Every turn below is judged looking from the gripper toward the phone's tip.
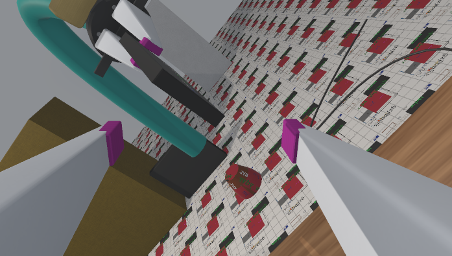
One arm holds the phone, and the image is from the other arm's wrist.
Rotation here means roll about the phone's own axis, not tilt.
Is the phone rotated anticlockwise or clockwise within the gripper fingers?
anticlockwise
